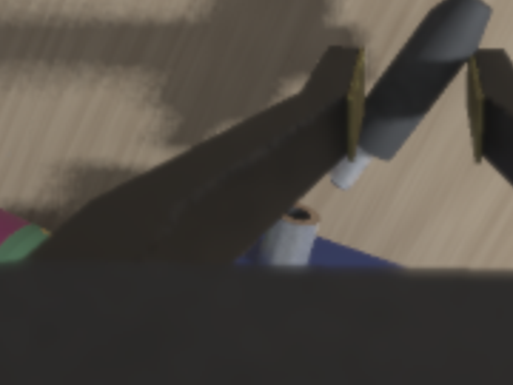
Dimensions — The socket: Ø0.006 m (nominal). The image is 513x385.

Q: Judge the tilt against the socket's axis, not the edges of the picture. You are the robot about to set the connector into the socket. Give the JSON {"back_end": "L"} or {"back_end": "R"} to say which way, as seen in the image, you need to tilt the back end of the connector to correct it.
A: {"back_end": "L"}
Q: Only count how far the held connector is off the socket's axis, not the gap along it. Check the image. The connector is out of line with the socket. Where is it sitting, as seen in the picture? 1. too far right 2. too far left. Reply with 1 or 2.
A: 1
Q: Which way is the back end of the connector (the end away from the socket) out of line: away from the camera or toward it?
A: Toward it
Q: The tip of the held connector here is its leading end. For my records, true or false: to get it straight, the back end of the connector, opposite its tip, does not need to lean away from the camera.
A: False
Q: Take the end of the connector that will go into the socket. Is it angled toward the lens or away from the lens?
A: Away from the lens
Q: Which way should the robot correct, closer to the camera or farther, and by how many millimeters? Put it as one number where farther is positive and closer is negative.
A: -2 mm
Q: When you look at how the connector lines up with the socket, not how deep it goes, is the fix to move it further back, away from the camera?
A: No
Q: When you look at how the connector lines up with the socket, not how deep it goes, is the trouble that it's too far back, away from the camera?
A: Yes
